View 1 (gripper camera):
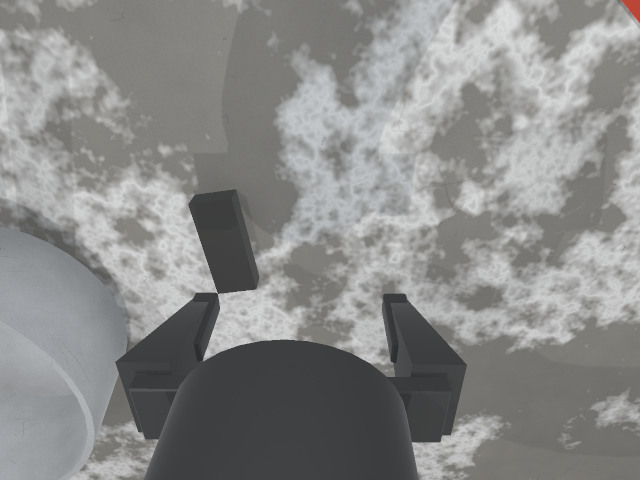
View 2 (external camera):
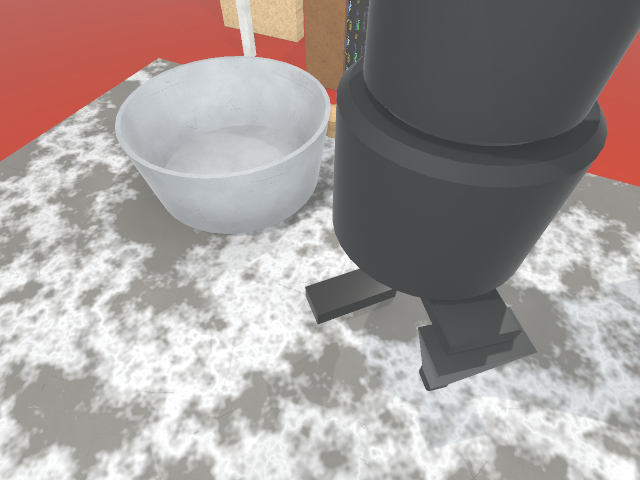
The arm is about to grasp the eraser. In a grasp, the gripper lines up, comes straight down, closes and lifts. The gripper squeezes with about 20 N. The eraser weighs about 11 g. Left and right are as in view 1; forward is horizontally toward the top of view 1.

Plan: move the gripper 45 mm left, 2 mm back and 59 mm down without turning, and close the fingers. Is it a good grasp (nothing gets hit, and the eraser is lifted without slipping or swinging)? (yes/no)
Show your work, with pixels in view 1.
Open fingertips: (158, 234) and (282, 234)
Their height above the table: 6 mm
Way in: clear.
The fingers overlap it by 6 mm from their tips.
Width at the pads: 22 mm
Once gripped, the pads press on it about 10° from head-on.
Weight: about 11 g
Center of mass: (226, 243), 6 mm horizontally from the middle of where it's gripped
The pads can hold that.
Answer: yes

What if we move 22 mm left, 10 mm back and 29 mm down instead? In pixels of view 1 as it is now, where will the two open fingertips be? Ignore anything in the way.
(187, 279) and (325, 280)
